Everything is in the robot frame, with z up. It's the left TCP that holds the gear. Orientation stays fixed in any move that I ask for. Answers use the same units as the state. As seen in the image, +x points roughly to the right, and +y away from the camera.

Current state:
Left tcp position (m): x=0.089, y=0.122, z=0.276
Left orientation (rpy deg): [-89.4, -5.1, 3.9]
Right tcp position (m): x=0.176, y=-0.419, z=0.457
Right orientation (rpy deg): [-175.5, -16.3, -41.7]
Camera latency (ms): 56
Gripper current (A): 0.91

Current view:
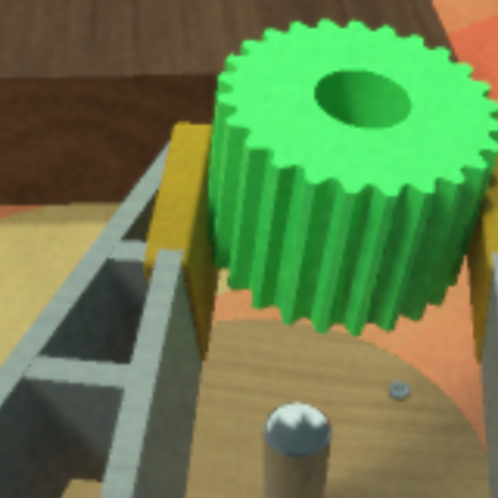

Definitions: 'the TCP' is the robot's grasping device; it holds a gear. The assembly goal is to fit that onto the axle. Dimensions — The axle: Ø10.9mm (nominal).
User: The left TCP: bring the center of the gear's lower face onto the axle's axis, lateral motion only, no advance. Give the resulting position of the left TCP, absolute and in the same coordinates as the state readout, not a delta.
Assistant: x=0.086, y=0.121, z=0.276
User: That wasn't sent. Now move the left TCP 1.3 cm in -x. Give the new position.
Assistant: x=0.076, y=0.122, z=0.276
